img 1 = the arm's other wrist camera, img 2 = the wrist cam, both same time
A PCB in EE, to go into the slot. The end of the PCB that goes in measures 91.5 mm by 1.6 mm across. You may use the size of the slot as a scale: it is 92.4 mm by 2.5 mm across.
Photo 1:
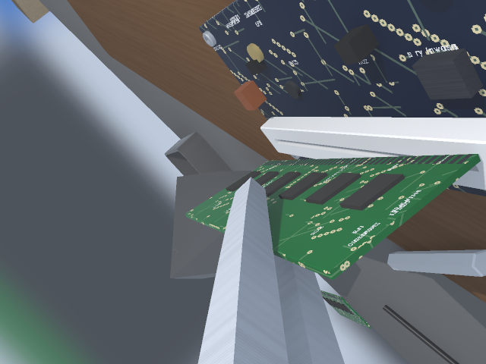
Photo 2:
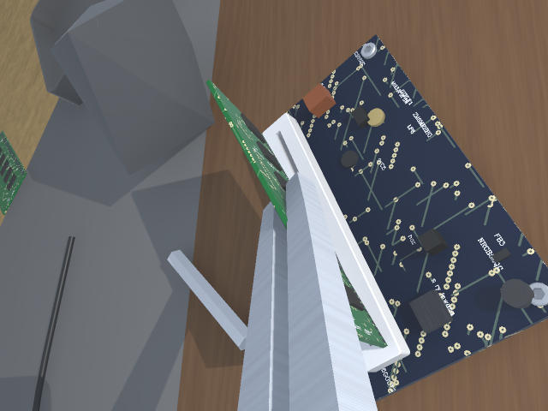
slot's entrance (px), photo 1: [342, 149]
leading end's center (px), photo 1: [338, 160]
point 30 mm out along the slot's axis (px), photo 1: [273, 218]
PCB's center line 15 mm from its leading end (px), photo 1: [300, 186]
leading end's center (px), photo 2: [314, 226]
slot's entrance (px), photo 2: [318, 222]
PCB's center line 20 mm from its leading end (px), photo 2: [292, 207]
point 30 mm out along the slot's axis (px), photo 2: [265, 199]
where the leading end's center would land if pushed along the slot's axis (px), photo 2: [321, 229]
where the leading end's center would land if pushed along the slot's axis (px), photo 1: [348, 150]
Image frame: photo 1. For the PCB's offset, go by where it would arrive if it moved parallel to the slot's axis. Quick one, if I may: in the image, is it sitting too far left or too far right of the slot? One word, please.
right
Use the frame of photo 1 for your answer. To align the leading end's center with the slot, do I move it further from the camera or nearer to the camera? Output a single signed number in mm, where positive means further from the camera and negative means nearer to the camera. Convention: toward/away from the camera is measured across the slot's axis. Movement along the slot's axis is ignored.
+2.7
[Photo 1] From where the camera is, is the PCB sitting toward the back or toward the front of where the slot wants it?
front
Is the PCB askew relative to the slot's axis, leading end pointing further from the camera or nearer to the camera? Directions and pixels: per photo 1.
further
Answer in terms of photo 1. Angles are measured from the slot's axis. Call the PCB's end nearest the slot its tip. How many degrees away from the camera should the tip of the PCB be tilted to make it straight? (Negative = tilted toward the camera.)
-9.7°
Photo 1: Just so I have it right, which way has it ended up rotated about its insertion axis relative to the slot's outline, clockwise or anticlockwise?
Anticlockwise
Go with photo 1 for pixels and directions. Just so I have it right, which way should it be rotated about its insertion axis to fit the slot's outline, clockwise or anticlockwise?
Clockwise
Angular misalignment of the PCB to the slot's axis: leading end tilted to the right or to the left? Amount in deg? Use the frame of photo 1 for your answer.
9.3° right
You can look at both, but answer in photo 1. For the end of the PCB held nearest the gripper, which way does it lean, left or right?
left
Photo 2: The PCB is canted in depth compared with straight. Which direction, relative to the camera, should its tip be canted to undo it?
Toward the camera
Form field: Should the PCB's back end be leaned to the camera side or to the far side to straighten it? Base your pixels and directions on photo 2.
The back end should be leaned 10.9° to the far side.
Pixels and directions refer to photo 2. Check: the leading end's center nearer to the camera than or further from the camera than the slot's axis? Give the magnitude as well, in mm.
2.4 mm nearer
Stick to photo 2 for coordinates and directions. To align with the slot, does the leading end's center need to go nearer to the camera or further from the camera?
further
